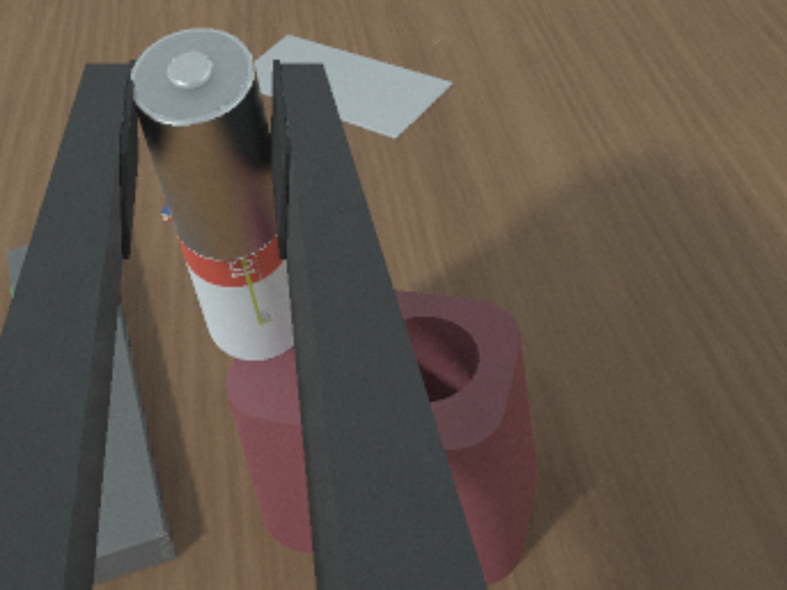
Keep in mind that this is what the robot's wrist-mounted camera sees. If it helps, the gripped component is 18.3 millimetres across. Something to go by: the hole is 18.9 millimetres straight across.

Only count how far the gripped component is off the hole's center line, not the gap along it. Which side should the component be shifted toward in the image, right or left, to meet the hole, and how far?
Right, 26 mm

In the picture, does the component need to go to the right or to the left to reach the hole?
It needs to go to the right.

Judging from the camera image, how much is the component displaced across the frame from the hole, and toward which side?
26 mm toward the left

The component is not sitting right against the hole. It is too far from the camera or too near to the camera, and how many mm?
Too far from the camera, by 15 mm.

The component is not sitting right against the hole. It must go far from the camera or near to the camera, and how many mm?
Near to the camera, by 15 mm.

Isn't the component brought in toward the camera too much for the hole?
No

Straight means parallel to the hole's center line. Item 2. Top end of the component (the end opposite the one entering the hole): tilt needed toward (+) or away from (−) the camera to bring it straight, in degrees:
-15°

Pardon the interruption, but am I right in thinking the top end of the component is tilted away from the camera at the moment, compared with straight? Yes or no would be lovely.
No
